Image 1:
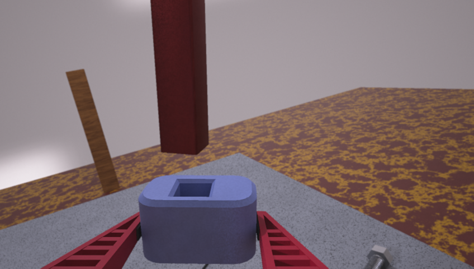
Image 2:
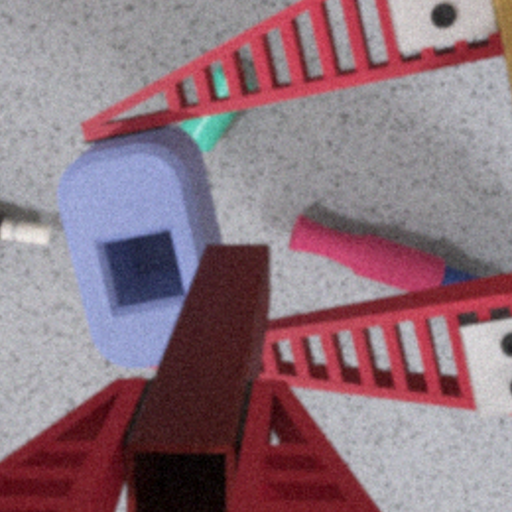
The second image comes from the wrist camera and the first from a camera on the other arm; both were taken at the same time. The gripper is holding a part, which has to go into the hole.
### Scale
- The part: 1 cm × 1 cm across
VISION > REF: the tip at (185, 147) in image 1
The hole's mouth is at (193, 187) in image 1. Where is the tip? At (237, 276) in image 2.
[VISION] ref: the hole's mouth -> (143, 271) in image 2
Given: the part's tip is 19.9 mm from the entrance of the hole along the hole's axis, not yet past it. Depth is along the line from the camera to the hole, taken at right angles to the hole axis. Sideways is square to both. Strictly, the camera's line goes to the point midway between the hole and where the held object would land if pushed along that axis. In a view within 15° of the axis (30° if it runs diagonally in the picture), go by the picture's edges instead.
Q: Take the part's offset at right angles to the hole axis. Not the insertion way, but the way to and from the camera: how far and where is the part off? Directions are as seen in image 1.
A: 18.4 mm too close to the camera
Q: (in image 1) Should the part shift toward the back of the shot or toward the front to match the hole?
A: Toward the back
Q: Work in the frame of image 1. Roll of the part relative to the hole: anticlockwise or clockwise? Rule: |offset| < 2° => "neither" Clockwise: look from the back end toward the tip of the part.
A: clockwise
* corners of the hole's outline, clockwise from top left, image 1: (179, 180), (212, 180), (208, 195), (172, 194)
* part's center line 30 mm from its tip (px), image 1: (180, 28)
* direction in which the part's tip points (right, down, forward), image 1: [0.00, 0.96, 0.26]
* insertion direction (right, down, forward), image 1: [0.00, 0.96, 0.26]
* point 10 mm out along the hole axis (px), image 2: (133, 289)
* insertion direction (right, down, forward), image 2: [0.02, -0.16, 0.99]
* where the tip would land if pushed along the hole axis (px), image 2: (247, 240)
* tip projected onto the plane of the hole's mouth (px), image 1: (189, 215)
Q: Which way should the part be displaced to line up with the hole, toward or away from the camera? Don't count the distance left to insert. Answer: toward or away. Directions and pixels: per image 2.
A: away
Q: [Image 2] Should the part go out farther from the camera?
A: Yes
